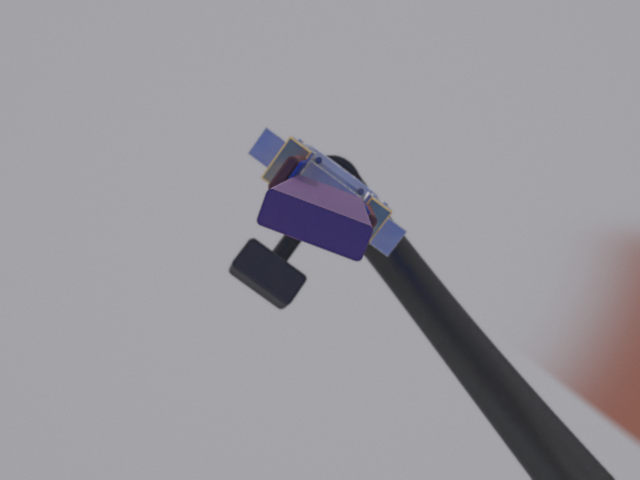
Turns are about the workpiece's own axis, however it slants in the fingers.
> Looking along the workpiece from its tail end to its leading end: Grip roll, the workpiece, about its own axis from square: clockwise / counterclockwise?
clockwise
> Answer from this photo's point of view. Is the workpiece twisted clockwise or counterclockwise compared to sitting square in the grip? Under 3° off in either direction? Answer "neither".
counterclockwise
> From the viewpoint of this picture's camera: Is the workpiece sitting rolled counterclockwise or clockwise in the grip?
counterclockwise
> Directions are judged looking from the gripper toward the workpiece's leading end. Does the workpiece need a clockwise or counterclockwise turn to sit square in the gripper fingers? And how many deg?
counterclockwise, 16°
